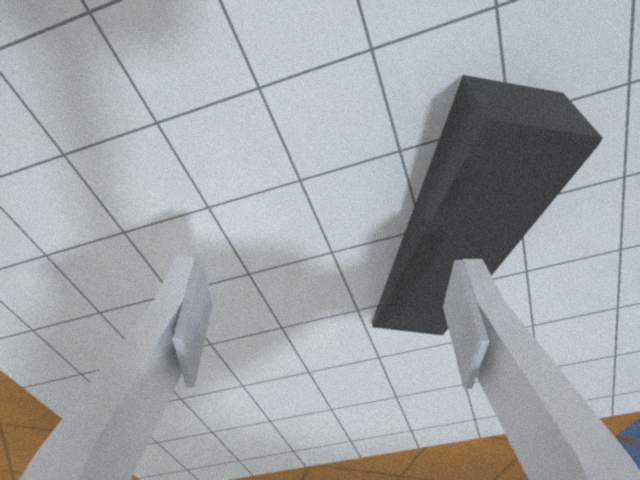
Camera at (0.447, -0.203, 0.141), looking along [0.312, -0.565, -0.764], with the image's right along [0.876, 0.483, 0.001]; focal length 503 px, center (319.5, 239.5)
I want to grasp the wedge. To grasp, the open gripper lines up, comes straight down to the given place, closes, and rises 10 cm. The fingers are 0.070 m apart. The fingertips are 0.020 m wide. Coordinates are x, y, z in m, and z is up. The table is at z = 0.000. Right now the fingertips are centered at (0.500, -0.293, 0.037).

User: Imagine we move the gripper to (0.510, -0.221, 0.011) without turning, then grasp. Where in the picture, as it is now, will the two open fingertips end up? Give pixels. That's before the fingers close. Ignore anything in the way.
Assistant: (362, 46) and (635, 49)

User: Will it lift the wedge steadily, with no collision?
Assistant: No
